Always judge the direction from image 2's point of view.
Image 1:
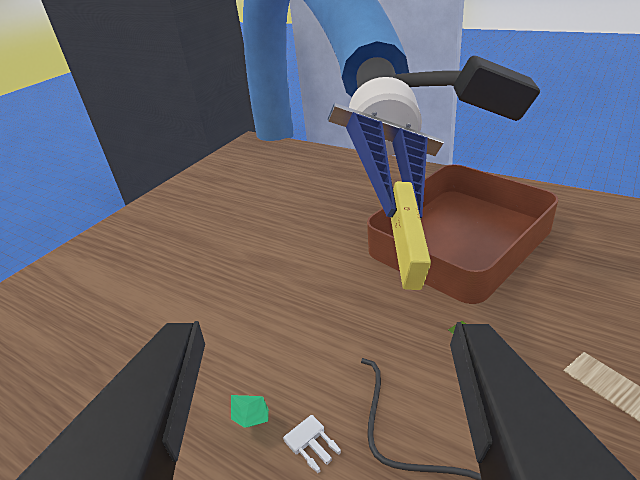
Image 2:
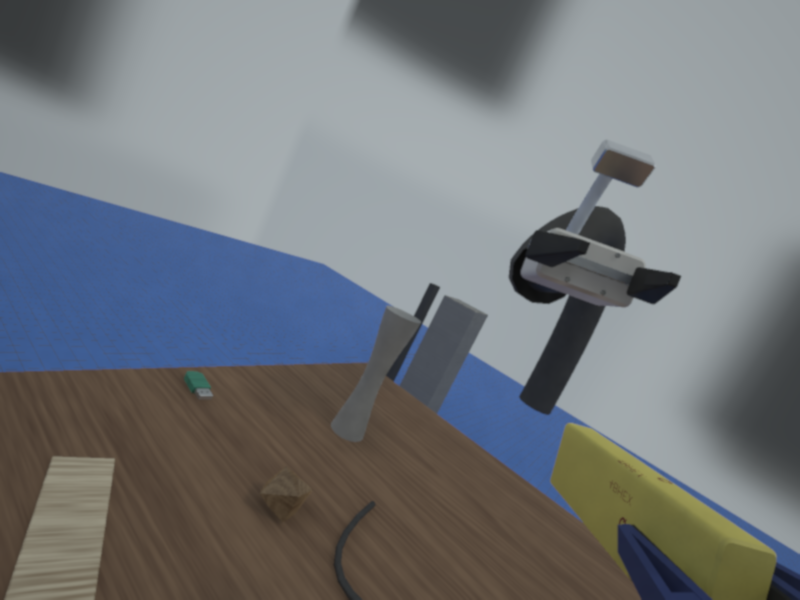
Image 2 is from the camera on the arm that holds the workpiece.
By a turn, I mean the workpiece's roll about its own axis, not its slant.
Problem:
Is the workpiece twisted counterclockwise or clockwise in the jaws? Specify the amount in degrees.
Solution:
clockwise, 15.5°

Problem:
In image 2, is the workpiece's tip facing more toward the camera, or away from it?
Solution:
away
